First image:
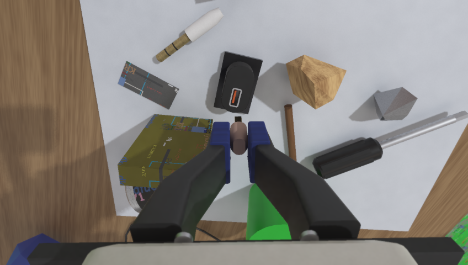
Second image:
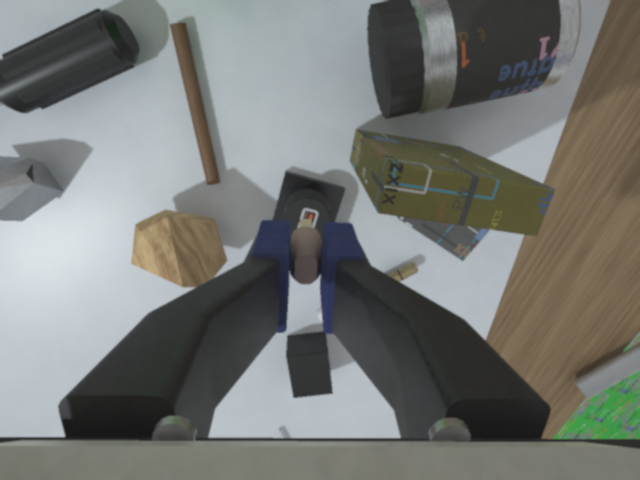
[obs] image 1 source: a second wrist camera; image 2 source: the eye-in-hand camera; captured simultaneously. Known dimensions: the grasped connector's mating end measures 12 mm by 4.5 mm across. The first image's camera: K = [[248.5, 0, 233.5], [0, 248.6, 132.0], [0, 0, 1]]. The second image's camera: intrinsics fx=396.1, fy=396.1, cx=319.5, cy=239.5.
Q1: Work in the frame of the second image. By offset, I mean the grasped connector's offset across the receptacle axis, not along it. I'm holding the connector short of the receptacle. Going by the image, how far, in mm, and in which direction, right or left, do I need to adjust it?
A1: 1 mm, right
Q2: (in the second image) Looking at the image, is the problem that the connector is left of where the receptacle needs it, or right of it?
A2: It's left of it.
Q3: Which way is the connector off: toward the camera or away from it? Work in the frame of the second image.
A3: Toward the camera, 8 mm.
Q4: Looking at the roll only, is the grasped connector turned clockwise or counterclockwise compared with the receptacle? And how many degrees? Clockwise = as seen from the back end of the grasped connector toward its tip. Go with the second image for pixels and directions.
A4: Counterclockwise, 13.5 degrees
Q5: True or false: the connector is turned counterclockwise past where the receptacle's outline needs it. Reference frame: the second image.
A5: True
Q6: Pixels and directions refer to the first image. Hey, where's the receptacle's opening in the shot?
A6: (235, 97)
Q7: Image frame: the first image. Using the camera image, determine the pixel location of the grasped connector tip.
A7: (238, 124)
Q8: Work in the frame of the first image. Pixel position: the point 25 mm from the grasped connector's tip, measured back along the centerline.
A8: (239, 142)
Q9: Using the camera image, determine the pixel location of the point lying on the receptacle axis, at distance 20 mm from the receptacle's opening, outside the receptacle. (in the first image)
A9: (235, 107)
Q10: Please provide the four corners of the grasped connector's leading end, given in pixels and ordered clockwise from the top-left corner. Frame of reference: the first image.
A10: (234, 116), (241, 116), (241, 132), (234, 132)
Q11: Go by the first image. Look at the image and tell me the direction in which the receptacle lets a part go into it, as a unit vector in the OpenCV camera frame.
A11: [-0.01, -0.45, 0.89]
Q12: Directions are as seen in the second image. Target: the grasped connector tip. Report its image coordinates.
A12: (305, 233)
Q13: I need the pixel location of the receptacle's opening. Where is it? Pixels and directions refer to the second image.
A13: (306, 224)
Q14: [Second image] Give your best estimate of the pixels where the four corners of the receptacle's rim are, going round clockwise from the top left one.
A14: (305, 210), (316, 213), (308, 238), (297, 235)
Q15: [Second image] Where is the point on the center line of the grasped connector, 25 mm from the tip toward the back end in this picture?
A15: (305, 263)
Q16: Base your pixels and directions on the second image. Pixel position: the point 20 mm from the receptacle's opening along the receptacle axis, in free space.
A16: (307, 241)
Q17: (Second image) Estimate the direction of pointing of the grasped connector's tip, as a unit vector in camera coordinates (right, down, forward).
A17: [-0.04, -0.38, 0.92]
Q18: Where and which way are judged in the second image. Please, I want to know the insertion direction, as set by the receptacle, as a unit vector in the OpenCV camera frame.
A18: [-0.04, -0.38, 0.92]
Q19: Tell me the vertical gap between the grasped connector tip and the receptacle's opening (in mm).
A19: 32 mm
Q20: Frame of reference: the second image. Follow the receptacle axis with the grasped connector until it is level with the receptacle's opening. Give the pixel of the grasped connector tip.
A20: (304, 207)
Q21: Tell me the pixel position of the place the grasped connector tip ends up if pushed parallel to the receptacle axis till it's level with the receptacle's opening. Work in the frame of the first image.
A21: (237, 107)
